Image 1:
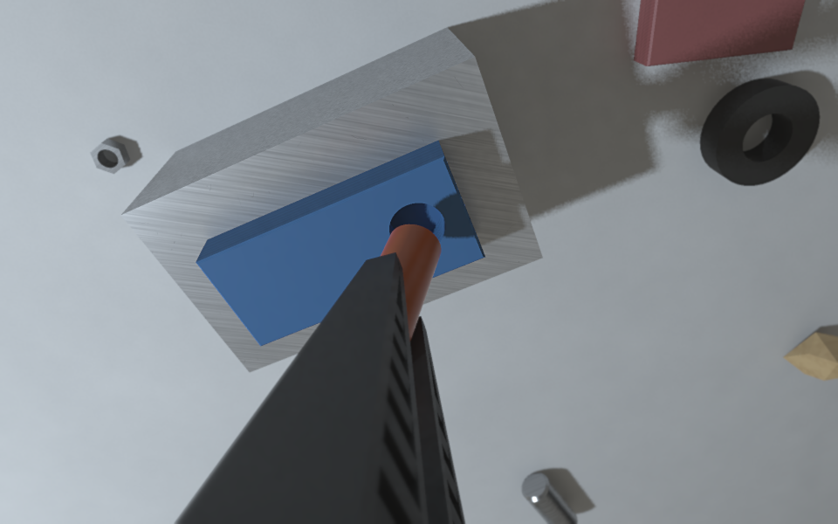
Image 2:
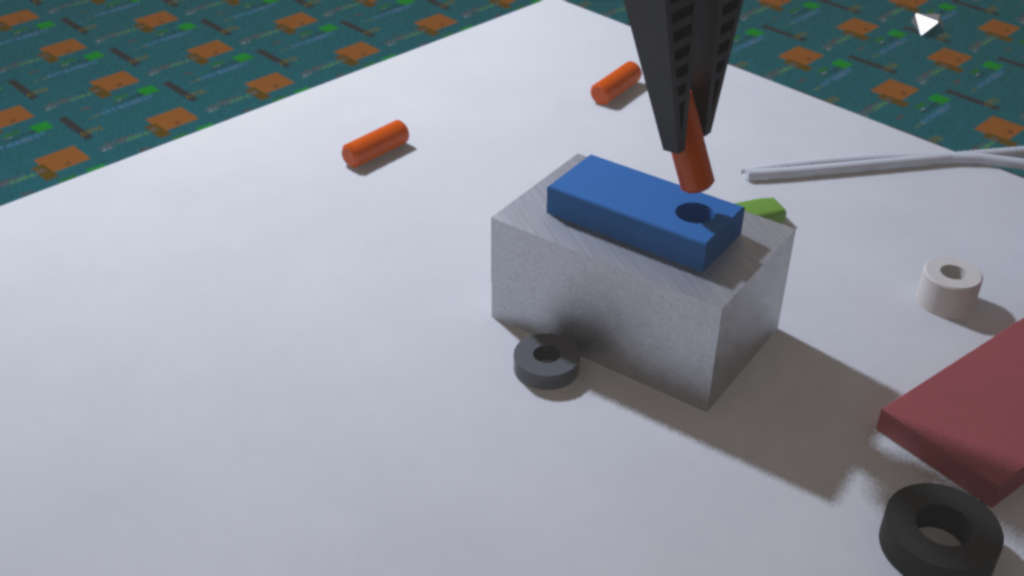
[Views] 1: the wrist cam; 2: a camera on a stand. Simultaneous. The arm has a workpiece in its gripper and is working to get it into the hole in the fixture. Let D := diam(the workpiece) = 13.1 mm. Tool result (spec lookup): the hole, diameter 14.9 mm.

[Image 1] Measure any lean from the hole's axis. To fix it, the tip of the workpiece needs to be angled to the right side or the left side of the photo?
It needs to be angled to the left side.

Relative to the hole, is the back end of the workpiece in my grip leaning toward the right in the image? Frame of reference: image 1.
No

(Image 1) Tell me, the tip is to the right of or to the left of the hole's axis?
left

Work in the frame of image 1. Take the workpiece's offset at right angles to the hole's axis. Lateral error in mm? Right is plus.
-0.9 mm

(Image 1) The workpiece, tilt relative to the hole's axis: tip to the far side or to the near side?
near side

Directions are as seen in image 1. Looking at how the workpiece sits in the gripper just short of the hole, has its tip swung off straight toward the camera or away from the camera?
Its tip has swung 6° toward the camera.

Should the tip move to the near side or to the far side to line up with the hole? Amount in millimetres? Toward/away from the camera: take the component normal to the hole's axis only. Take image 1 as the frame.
far side, 1.7 mm
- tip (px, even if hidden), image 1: (416, 242)
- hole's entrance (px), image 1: (417, 228)
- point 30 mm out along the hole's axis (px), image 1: (430, 294)
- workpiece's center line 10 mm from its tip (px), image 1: (405, 268)
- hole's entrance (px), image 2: (694, 212)
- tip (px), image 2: (698, 187)
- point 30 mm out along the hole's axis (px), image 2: (703, 143)
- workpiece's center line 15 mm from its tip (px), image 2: (689, 151)
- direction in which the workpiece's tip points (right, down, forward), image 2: [0.30, 0.87, 0.38]
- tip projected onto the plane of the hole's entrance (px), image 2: (695, 210)
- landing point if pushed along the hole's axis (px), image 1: (413, 223)
